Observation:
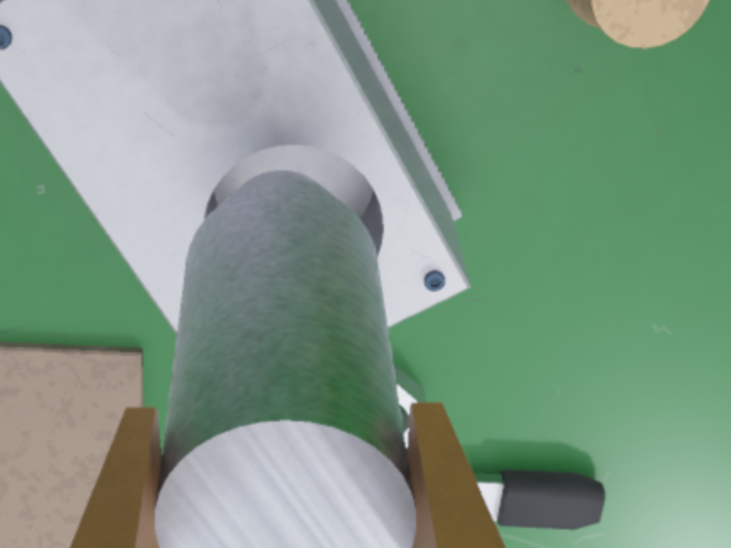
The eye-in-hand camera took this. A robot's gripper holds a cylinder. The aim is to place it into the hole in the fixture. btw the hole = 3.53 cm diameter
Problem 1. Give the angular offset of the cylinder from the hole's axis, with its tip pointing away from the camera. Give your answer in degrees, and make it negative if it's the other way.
-3

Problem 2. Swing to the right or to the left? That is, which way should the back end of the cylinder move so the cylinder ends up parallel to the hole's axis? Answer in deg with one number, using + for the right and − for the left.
-1

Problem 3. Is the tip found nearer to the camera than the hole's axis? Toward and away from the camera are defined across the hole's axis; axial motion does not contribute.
yes

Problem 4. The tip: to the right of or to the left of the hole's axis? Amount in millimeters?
2.3 mm left
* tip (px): (280, 221)
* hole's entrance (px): (292, 231)
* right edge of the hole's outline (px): (383, 232)
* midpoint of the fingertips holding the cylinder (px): (283, 452)
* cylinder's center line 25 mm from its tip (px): (281, 290)
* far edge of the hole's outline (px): (291, 311)
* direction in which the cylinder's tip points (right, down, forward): [0.04, -0.57, 0.82]
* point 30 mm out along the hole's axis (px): (292, 302)
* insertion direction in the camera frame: [0.06, -0.54, 0.84]
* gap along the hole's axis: 17.4 mm
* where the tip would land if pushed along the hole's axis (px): (281, 184)
